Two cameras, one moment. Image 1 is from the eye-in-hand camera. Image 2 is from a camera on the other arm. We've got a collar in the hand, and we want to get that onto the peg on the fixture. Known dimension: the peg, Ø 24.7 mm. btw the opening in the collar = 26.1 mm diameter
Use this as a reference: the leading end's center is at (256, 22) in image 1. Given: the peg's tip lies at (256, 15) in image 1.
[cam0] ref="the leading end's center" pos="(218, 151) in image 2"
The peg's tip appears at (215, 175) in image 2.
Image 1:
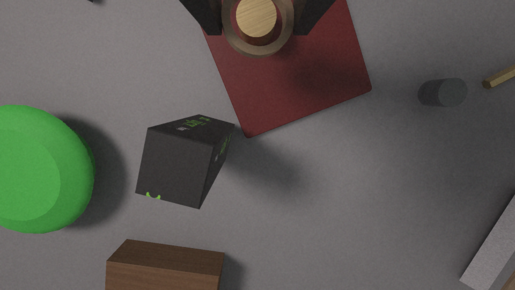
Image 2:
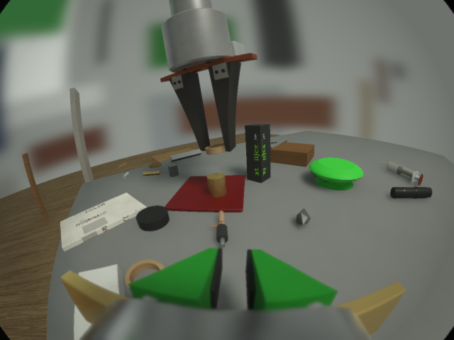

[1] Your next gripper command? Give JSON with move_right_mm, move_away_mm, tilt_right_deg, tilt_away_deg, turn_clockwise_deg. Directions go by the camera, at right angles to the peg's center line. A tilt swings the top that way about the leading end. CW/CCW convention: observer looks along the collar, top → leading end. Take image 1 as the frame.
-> {"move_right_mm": 0.0, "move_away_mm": 12.9, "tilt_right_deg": -7, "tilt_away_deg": -2, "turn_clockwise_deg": 0}
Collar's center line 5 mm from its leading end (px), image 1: (257, 18)
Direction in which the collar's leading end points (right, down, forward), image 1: [-0.13, -0.14, 0.98]
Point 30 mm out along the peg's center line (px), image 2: (213, 154)
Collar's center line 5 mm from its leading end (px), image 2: (217, 147)
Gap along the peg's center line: 31 mm
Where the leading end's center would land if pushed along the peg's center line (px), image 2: (220, 172)
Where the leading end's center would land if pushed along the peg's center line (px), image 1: (256, 38)
